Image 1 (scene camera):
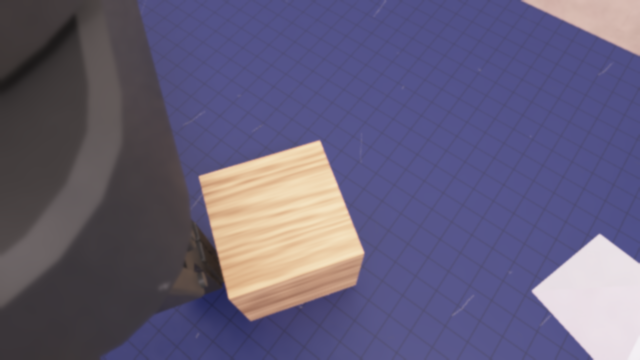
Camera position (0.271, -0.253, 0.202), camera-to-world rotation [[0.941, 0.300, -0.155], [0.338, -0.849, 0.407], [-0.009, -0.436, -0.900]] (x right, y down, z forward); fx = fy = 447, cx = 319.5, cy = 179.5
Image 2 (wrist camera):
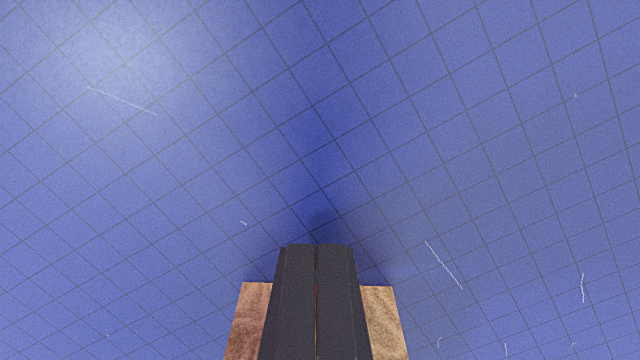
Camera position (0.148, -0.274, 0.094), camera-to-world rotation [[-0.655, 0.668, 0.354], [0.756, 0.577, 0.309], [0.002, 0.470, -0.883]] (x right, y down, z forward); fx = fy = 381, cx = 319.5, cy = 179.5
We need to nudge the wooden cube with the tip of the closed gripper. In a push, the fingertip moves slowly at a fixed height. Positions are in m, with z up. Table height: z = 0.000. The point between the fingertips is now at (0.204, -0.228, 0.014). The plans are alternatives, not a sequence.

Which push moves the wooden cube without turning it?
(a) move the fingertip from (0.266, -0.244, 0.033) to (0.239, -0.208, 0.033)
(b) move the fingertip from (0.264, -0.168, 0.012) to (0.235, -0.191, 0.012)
(a)

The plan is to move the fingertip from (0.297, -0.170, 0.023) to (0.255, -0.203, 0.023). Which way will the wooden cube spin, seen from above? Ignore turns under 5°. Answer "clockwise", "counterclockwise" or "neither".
clockwise
